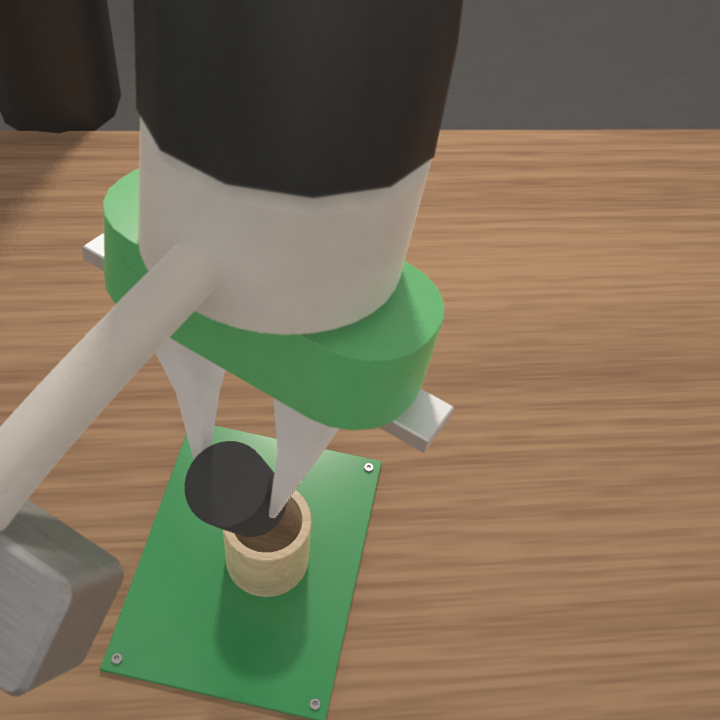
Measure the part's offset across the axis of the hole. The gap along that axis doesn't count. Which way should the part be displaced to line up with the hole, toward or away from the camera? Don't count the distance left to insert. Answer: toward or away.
away
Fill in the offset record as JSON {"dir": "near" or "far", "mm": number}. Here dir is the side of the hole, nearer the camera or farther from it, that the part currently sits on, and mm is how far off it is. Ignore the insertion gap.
{"dir": "near", "mm": 7}
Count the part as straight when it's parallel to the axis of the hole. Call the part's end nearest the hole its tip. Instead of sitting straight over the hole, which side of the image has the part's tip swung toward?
Right
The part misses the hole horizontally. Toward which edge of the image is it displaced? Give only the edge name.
left
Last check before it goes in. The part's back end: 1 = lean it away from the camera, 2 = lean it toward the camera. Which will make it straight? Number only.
1
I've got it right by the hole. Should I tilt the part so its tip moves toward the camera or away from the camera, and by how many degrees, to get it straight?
Tip toward the camera, 14.8°
